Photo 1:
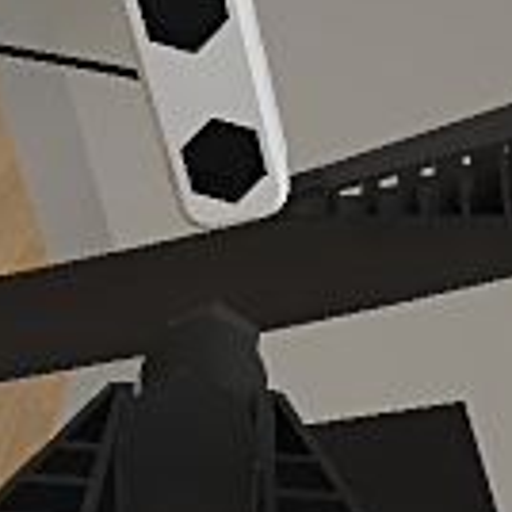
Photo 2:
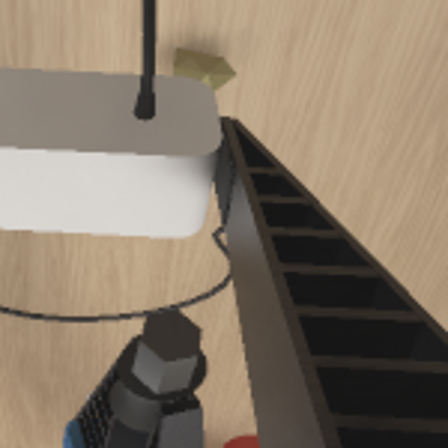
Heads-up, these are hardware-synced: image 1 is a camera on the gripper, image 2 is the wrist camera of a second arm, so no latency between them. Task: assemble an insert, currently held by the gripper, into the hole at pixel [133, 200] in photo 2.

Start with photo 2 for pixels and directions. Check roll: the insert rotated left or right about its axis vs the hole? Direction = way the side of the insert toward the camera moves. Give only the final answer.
Right
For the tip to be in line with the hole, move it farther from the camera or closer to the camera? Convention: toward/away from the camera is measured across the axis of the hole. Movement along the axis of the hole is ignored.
Closer
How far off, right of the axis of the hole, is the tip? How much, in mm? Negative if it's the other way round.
16.4
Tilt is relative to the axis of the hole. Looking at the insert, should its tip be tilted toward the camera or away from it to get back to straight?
away
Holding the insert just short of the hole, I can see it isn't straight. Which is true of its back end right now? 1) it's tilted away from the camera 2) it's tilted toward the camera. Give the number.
1
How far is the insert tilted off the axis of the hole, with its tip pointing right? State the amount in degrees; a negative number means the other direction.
3
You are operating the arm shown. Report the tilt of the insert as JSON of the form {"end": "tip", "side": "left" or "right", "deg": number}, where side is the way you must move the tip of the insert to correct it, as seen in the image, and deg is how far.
{"end": "tip", "side": "left", "deg": 3}
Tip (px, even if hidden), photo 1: (213, 346)
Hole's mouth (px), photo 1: (223, 161)
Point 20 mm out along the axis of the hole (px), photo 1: (220, 189)
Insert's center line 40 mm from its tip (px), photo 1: (189, 449)
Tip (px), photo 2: (171, 335)
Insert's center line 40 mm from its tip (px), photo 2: (153, 395)
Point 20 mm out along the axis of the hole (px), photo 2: (127, 251)
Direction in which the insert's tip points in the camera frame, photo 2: [0.07, -0.70, -0.71]
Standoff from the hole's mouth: 64.0 mm
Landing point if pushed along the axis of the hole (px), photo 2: (200, 191)
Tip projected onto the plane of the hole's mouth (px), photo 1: (224, 230)
